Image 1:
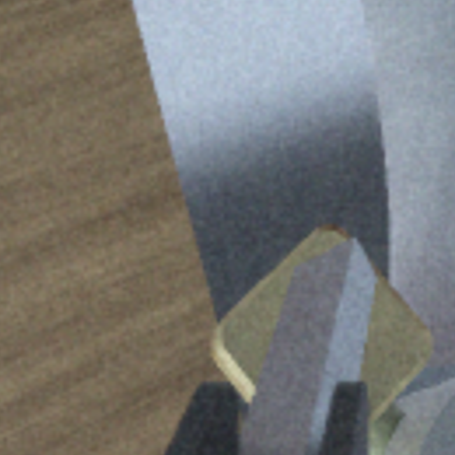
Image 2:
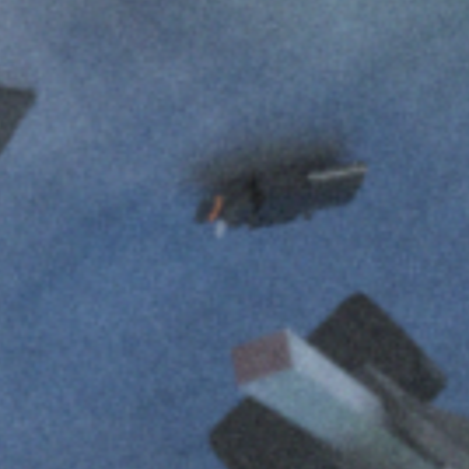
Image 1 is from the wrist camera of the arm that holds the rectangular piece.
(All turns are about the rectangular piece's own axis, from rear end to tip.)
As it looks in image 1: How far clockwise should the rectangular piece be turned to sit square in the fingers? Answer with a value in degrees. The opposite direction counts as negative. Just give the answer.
28

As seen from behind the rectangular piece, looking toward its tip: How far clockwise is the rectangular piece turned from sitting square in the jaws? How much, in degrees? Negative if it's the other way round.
-28

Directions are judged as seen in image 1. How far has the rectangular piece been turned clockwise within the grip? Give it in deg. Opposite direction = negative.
-28

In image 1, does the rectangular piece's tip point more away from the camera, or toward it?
away

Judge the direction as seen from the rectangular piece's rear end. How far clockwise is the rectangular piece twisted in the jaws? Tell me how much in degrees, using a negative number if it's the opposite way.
-28
